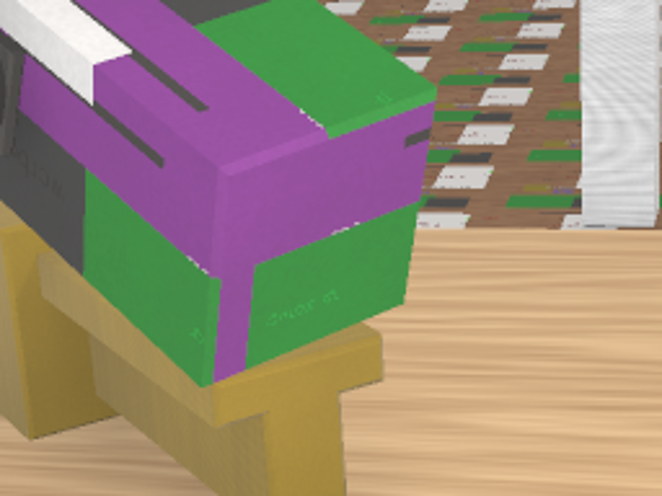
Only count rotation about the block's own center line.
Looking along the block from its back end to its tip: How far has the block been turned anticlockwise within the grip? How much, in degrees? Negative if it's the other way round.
-9
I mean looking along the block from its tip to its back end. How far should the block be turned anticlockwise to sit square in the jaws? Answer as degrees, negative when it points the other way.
-9
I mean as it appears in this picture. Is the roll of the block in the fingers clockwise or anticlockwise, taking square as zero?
anticlockwise
